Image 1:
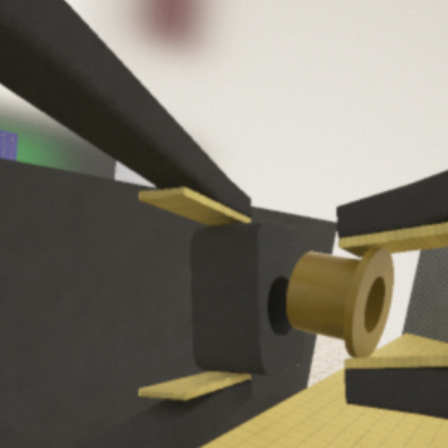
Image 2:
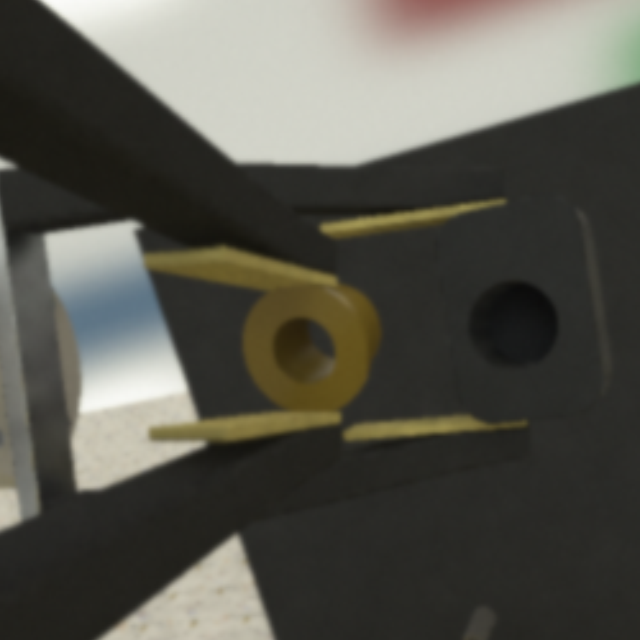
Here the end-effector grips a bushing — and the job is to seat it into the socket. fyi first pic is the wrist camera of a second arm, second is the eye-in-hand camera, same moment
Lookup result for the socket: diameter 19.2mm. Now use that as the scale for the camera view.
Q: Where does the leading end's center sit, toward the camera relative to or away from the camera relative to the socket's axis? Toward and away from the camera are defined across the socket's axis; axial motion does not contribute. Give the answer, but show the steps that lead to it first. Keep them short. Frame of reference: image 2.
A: Image 2: leading end at [337, 329], socket at [512, 325]
Image 1: leading end at [305, 291], socket at [281, 306]
Let g be the gap along the axis, d the offset away from image 2's camera, and s the offset downward in image 2
s ≈ -4.3 mm
In image 2 it looks 34.2 mm out along the axis: 0.18 g + 0.98 d + 0.06 s = 34.2
In image 1 it looks 5.6 mm out along the axis: 0.89 g - 0.45 d + 0.01 s = 5.6
Solving: g = 22.1 mm, d = 31.1 mm
Answer: Away
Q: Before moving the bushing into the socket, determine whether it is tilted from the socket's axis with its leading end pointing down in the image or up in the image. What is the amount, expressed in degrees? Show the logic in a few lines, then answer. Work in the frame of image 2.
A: Leading end at [337, 329]
10 mm back along its center line: [318, 341]
If it were straight, that would be at [318, 331]
The difference has a component of 10.0 px down in the image
At about 5.24 px/mm, that's 10.0 / 5.24 = 1.9 mm
Its tail end leans asin(1.9 / 10) = 11° that way, so its leading end points up in the image
Answer: 11° up
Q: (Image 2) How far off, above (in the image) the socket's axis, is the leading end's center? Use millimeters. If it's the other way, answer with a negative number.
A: 4.3
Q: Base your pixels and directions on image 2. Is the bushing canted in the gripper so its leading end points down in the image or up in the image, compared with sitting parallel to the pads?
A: Up
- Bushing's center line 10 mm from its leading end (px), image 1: [345, 298]
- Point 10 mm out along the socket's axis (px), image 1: [311, 306]
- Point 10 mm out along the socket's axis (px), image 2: [503, 327]
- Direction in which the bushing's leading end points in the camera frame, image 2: [0.34, -0.29, 0.89]
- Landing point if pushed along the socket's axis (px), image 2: [373, 325]
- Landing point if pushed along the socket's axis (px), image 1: [227, 292]
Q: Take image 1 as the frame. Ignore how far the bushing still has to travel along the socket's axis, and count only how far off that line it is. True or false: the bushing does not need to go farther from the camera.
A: False
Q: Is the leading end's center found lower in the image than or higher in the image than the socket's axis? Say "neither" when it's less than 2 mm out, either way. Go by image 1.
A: Higher
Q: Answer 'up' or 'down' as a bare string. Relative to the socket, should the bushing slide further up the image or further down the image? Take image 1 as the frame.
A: down
